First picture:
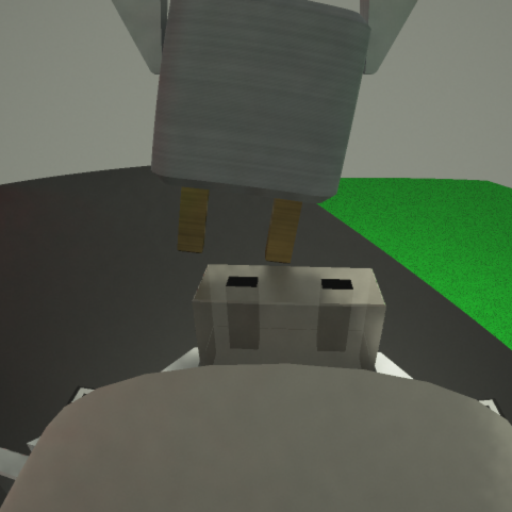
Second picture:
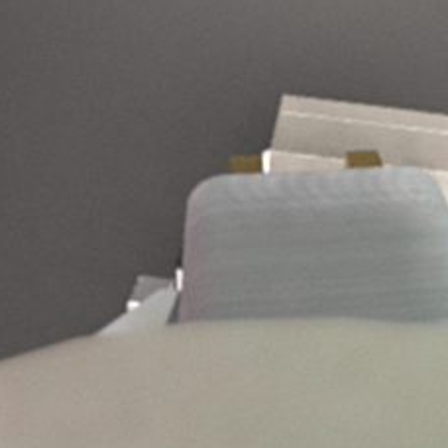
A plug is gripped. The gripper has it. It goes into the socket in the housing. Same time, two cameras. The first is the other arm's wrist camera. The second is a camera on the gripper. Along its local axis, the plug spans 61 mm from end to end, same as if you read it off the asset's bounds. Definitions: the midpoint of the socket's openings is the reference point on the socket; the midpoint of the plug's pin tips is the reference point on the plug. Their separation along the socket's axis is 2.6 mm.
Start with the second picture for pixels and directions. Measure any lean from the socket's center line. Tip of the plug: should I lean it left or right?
Right.

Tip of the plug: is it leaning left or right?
Left.

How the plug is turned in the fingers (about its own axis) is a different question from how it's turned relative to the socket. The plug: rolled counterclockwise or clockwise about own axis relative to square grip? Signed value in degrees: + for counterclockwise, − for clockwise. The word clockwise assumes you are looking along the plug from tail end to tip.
0

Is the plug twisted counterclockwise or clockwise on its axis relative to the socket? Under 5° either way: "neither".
Counterclockwise

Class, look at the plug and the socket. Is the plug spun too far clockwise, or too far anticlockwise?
anticlockwise

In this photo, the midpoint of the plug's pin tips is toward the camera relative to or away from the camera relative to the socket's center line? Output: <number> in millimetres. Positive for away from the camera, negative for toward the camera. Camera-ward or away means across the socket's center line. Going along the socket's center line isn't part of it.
-10.3
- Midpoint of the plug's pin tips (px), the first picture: [233, 254]
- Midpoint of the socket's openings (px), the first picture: [289, 282]
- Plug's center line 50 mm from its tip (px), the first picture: [264, 48]
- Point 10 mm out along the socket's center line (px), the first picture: [290, 243]
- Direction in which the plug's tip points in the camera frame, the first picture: [-0.17, 0.88, 0.45]
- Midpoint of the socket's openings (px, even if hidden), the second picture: [369, 202]
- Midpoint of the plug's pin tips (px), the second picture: [304, 161]
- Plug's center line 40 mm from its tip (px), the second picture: [330, 291]
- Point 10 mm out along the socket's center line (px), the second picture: [370, 229]
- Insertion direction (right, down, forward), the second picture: [0.06, -0.44, 0.90]
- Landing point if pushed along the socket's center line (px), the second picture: [305, 155]
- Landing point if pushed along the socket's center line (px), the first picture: [234, 264]

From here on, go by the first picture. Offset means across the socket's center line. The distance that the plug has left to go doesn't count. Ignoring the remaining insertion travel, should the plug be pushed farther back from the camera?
No.

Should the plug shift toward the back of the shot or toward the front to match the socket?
Toward the front
